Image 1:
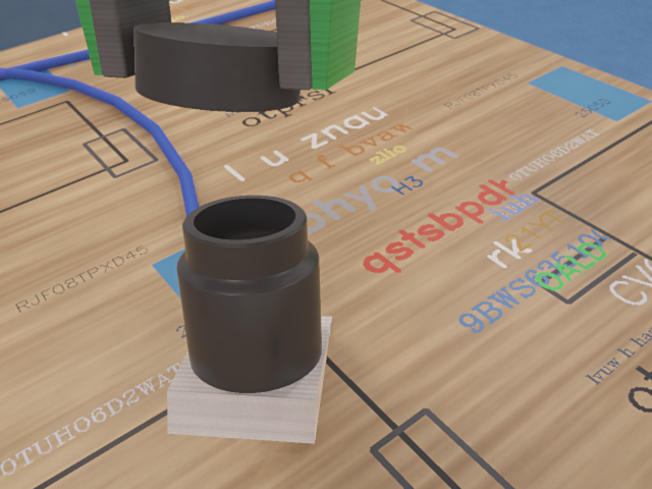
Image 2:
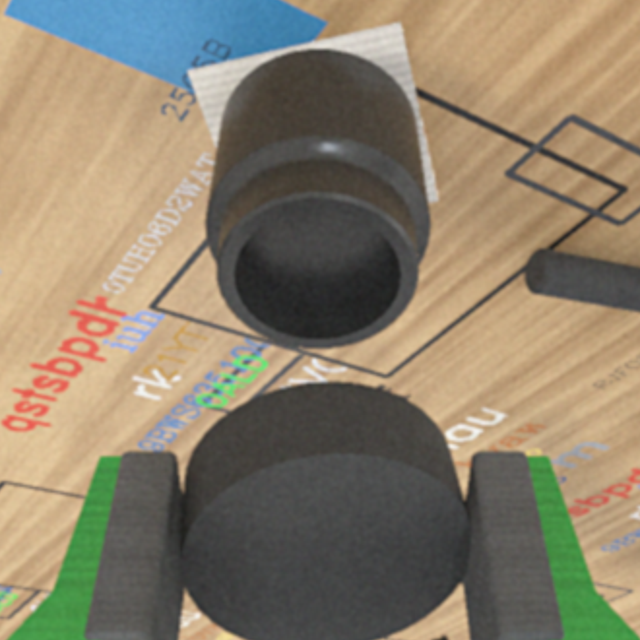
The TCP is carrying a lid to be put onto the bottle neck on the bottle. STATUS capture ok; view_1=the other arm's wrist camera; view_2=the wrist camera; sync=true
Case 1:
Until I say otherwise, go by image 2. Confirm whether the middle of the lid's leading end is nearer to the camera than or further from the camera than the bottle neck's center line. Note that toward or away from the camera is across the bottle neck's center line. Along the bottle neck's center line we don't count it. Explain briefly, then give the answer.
Image 2: leading end at (319, 483), bottle neck at (317, 278)
Image 1: leading end at (219, 93), bottle neck at (244, 217)
Let g be the gap along the axis, d the offset away from image 2's camera, and s the offset to the right in image 2
s ≈ 0.5 mm
In image 2 it looks 31.0 mm out along the axis: 0.64 g + 0.77 d = 31.0
In image 1 it looks 31.8 mm out along the axis: 0.92 g - 0.35 d - 0.2 s = 31.8
Solving: g = 38.0 mm, d = 8.7 mm
Final answer: further
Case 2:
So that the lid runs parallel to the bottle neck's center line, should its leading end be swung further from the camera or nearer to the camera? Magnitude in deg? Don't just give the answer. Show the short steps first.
If it were straight, the lid would be seen about 51° from end-on
It's seen about 47° from end-on
Its back end leans 51 - 47 = 4° nearer to the camera, so its leading end points further from the camera
Final answer: 4° nearer
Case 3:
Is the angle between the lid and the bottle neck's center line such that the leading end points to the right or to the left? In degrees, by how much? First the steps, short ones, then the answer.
Leading end at (319, 483)
10 mm back along its center line: (325, 535)
If it were straight, that would be at (319, 539)
The difference has a component of 6.5 px to the right
At about 6.99 px/mm, that's 6.5 / 6.99 = 0.9 mm
Its back end leans asin(0.9 / 10) = 5° that way, so its leading end points to the left
Final answer: 5° left
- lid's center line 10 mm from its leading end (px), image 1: (220, 52)
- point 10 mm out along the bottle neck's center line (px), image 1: (242, 185)
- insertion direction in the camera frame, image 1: [0.02, 0.89, 0.45]
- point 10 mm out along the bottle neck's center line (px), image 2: (317, 316)
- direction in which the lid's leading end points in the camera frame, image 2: [-0.09, -0.55, 0.83]
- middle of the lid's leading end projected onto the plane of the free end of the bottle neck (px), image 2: (320, 315)
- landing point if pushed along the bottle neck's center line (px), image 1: (232, 229)
